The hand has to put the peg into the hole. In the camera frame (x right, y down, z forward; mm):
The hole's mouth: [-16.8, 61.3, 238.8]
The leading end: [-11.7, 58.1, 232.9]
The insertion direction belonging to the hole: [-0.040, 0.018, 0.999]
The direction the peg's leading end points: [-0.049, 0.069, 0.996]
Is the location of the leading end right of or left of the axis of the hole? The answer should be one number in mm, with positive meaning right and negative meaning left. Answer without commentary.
4.8
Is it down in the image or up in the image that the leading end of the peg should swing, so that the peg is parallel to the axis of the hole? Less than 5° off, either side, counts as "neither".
neither
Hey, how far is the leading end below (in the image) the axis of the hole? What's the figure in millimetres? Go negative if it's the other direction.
-3.1
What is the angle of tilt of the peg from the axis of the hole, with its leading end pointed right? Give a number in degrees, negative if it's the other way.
-1
